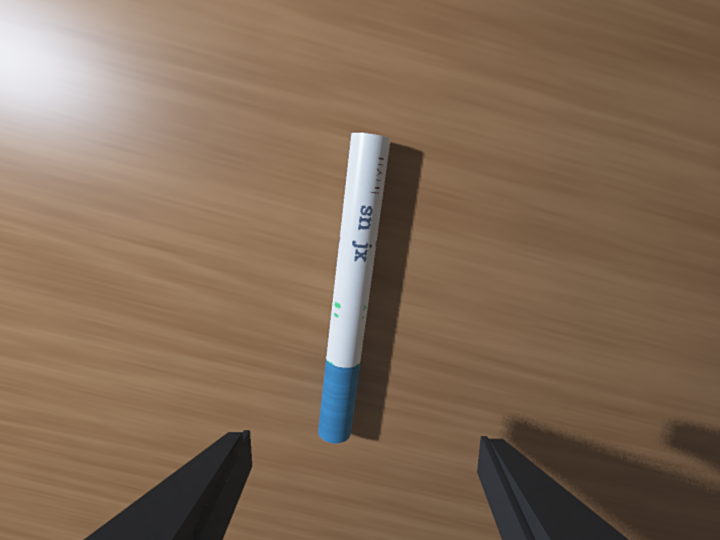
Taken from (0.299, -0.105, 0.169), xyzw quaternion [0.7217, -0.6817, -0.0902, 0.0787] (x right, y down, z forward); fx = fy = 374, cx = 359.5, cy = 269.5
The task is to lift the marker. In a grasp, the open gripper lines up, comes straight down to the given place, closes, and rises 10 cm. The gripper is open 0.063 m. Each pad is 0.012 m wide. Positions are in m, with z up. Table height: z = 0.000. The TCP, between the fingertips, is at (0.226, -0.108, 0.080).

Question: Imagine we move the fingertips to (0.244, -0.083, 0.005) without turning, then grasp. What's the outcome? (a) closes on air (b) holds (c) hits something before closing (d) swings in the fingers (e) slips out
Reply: b
